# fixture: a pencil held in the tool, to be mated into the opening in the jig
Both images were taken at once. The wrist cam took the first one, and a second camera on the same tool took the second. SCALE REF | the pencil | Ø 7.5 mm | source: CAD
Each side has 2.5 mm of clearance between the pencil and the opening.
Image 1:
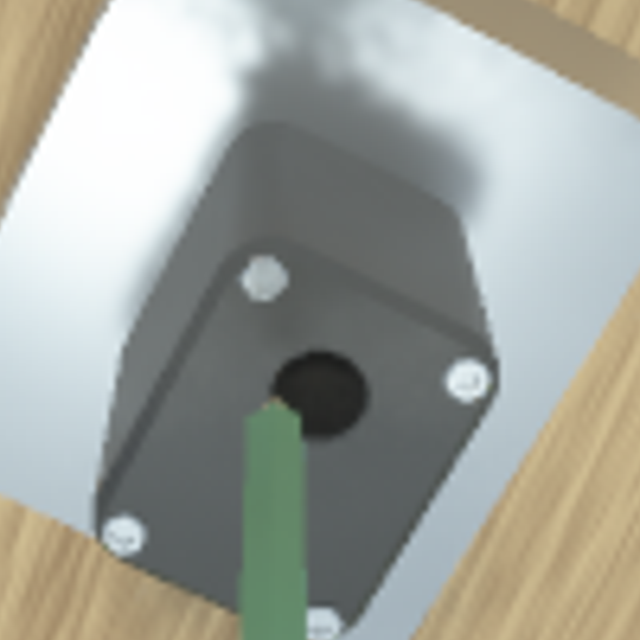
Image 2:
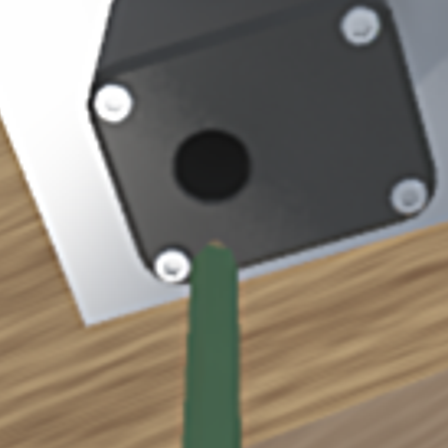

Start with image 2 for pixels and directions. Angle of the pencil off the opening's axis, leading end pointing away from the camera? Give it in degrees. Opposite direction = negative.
0
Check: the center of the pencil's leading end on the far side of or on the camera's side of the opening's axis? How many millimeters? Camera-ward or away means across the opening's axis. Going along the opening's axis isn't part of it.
7.7 mm to the far side
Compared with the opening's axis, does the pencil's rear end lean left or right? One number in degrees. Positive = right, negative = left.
0
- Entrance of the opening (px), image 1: [319, 397]
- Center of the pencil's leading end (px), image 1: [275, 399]
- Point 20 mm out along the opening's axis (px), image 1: [322, 460]
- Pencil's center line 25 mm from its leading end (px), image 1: [274, 485]
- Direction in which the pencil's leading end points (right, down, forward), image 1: [0.00, -0.44, 0.90]
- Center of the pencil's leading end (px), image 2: [215, 241]
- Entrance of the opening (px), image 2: [212, 167]
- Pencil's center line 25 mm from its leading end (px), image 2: [214, 307]
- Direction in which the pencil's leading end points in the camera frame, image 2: [0.00, -0.44, 0.90]
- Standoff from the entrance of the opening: 12.9 mm
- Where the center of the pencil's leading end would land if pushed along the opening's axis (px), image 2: [215, 211]
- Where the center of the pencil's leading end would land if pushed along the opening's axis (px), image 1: [275, 360]
